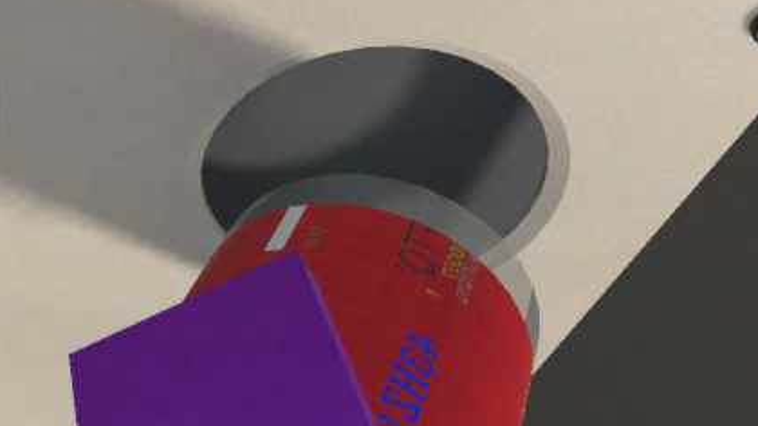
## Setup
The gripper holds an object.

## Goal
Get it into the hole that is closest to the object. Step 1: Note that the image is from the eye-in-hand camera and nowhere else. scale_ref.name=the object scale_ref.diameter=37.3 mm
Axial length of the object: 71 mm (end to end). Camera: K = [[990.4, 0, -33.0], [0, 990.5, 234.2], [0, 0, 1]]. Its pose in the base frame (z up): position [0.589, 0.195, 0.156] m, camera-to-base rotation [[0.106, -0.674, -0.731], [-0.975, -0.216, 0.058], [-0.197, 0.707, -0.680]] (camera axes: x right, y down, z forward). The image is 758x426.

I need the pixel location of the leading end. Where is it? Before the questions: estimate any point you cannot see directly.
(368, 298)
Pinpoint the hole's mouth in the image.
(366, 188)
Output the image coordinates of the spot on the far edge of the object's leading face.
(371, 401)
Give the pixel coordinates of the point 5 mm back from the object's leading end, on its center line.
(358, 322)
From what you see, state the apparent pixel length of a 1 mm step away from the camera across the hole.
5.8
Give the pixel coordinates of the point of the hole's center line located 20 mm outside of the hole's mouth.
(379, 306)
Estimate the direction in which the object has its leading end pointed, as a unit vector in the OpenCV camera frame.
[0.52, -0.52, 0.68]
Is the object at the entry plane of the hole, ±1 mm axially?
no
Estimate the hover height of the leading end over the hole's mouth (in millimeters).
13
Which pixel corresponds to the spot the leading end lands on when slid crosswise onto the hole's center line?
(374, 261)
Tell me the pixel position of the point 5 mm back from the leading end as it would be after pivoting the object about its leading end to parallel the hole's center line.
(372, 330)
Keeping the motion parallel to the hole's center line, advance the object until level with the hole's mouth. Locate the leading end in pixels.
(361, 226)
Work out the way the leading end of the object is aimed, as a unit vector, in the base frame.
[-0.09, -0.35, -0.93]
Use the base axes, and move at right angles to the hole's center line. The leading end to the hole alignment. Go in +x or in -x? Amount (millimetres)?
6 mm +x
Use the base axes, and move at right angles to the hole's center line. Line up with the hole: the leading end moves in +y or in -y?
+y
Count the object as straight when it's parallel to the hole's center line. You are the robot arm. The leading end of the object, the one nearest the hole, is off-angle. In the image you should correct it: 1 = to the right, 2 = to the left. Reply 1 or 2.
2
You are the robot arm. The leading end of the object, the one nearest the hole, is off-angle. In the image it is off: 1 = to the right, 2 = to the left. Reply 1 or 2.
1
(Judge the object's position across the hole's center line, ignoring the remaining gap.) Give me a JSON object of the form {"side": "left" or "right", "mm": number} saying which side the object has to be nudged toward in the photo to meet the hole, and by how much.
{"side": "right", "mm": 1}
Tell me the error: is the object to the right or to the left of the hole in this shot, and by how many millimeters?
To the left, 1 millimeter
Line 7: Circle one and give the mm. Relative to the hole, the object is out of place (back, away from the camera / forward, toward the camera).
Back, away from the camera, 7 mm
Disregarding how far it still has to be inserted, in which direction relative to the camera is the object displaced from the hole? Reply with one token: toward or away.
away
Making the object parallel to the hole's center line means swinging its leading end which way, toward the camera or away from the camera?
toward
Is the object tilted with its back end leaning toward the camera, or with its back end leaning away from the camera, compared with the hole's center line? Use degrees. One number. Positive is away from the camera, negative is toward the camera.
-14
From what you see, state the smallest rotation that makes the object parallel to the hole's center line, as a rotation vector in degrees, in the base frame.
[21, -5, 0]
